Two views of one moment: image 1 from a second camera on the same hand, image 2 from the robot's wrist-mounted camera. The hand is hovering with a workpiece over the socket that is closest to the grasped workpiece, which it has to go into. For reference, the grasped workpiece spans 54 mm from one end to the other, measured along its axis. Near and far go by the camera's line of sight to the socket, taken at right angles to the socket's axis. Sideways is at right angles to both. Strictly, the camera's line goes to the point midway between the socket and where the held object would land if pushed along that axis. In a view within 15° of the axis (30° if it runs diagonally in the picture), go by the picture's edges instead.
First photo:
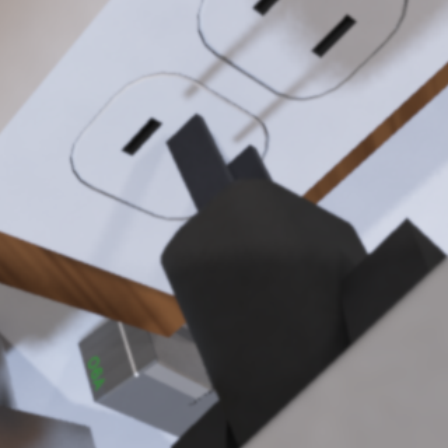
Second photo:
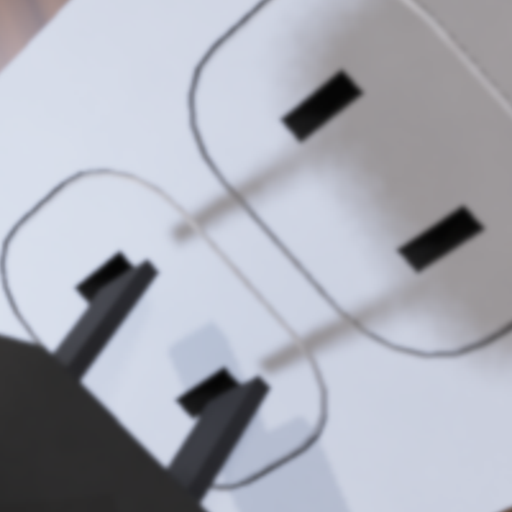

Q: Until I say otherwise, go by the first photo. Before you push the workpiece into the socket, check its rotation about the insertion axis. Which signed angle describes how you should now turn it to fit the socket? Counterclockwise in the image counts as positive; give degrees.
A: +3.1°
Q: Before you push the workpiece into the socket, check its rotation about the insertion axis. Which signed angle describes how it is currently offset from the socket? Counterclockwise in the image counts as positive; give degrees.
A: -3.1°
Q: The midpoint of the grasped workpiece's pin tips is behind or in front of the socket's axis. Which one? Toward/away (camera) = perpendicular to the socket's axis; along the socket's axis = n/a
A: In front
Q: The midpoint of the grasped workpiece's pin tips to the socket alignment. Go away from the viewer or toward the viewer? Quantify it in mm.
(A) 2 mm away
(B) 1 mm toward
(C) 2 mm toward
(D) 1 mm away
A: A
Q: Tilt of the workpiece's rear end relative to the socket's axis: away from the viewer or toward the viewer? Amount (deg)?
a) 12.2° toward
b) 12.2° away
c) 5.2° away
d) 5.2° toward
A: c
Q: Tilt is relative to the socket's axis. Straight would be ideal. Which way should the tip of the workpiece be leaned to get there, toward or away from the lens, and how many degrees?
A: Away from the lens, 5.2°
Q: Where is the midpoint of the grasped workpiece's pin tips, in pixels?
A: [211, 143]
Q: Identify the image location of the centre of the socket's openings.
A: [173, 153]
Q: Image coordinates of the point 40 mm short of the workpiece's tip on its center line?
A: [320, 366]
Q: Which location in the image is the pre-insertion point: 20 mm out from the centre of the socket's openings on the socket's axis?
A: [211, 251]
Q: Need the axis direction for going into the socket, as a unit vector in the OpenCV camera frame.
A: [-0.31, -0.81, 0.50]
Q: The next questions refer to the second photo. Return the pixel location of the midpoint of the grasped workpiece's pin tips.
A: [186, 335]
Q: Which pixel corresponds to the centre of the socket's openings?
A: [156, 336]
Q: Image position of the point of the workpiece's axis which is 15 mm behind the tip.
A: [102, 459]
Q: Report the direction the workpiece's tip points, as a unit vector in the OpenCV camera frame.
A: [0.47, -0.58, 0.67]
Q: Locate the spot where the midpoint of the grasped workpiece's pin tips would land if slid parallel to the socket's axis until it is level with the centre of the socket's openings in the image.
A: [207, 312]
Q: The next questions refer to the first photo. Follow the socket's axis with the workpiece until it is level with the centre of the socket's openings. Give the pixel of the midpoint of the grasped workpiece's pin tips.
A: [204, 127]
